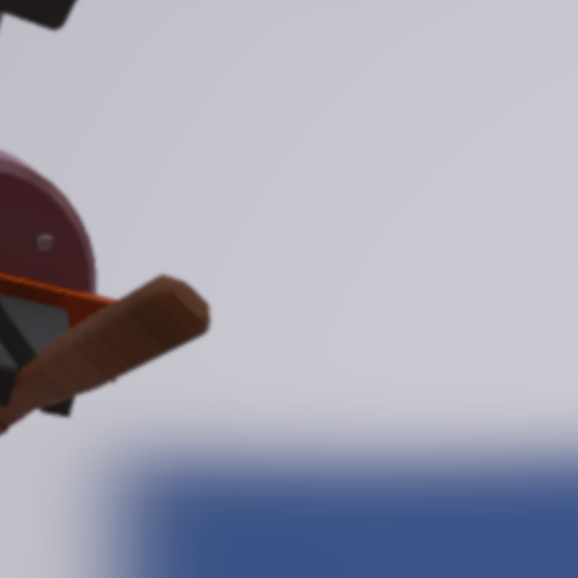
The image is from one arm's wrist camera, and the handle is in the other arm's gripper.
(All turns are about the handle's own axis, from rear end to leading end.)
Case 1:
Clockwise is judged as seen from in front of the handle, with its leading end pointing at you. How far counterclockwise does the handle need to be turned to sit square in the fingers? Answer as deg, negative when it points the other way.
29
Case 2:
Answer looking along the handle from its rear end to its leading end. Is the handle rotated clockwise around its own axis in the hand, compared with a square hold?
no
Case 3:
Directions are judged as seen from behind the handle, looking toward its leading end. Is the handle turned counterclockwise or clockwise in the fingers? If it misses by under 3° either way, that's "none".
counterclockwise
